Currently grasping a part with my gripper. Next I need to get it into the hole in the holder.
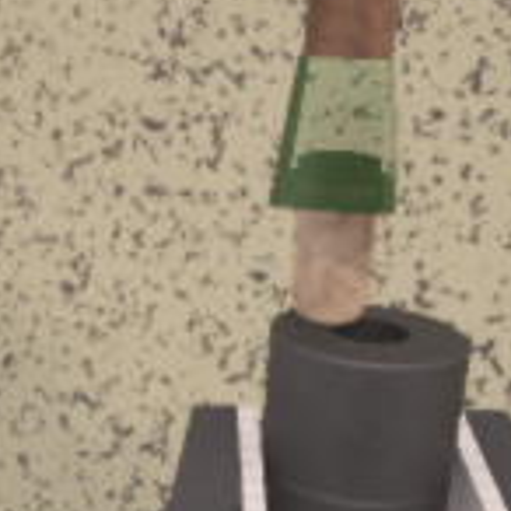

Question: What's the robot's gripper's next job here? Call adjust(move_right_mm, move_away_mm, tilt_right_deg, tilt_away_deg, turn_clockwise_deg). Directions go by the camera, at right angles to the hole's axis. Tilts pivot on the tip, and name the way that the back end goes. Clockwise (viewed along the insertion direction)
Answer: adjust(4.4, -0.9, 1, 4, 0)
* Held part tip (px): (327, 312)
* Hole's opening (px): (369, 330)
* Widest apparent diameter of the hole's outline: 82 px
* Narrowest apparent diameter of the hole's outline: 24 px
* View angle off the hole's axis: 72°
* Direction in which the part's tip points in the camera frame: [-0.01, 0.92, 0.38]
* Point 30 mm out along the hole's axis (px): (405, 18)
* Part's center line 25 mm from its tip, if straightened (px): (353, 58)
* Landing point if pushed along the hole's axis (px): (326, 323)
